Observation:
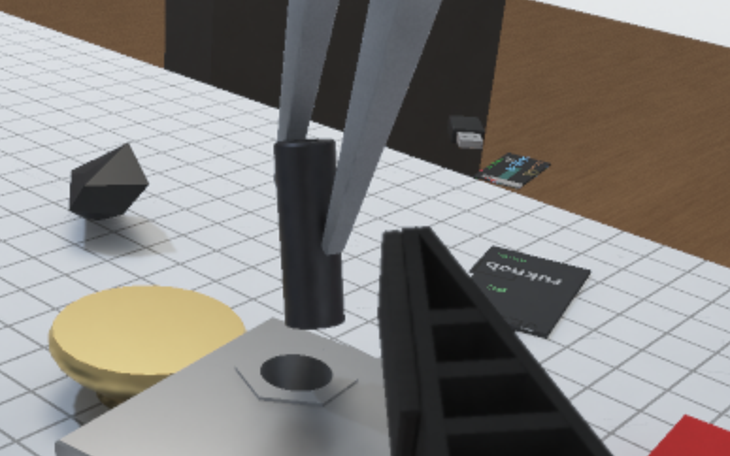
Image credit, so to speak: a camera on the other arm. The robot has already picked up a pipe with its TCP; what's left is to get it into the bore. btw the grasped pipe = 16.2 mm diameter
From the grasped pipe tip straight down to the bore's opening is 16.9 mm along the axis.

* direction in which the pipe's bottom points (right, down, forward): [0.05, 0.96, 0.27]
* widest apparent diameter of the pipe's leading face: 60 px
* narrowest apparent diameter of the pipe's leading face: 14 px
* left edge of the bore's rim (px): (260, 369)
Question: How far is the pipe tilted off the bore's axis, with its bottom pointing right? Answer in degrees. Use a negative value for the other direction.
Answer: 7.9
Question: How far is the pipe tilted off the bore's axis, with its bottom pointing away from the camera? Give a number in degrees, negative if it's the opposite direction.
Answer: -14.0
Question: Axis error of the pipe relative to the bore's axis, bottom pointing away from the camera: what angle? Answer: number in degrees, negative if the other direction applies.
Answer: -14.0
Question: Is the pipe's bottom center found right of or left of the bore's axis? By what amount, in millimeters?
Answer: right, 3.9 mm
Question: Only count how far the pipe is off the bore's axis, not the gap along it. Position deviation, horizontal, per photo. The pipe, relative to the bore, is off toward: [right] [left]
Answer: Right
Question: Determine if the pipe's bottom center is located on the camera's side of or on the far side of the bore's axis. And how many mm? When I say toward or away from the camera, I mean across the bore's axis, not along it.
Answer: camera's side, 1.5 mm
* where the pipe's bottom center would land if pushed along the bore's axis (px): (310, 376)
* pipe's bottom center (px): (315, 322)
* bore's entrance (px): (296, 372)
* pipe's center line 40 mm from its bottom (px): (306, 173)
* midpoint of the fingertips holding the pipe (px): (306, 219)
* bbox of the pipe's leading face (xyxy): [285, 315, 344, 329]
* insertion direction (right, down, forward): [-0.08, 0.87, 0.49]
